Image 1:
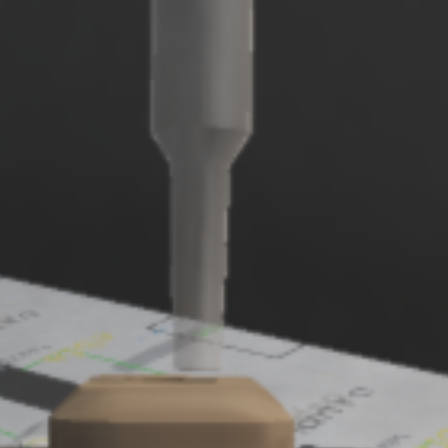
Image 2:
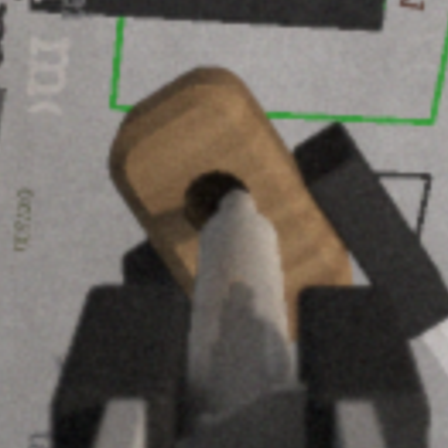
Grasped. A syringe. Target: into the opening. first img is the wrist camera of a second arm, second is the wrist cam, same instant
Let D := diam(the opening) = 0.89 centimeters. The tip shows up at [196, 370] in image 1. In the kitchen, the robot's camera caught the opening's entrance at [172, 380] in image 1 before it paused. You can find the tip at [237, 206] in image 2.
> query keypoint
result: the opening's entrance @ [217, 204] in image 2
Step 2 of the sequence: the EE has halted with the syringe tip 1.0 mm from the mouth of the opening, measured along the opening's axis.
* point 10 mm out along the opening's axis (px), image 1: [173, 271]
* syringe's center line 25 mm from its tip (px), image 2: [238, 253]
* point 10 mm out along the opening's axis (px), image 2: [216, 221]
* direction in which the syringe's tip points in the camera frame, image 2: [-0.03, -0.19, 0.98]
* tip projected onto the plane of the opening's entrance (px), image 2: [237, 205]
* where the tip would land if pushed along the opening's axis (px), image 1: [196, 381]

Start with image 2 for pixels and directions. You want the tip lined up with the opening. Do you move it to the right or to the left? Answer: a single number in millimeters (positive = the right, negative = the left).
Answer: -2.6

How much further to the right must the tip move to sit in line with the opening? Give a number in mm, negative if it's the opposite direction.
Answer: -2.6

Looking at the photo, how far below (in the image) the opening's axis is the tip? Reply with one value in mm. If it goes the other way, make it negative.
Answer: 0.1

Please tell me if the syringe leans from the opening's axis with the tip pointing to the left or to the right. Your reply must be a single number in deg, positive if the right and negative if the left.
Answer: 0

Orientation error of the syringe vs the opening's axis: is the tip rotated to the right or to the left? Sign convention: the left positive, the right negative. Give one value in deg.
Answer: 0

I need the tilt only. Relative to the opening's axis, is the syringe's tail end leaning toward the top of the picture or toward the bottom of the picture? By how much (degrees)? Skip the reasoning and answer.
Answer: 0°

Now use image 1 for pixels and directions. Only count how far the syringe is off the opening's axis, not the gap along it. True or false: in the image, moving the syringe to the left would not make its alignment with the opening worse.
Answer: True
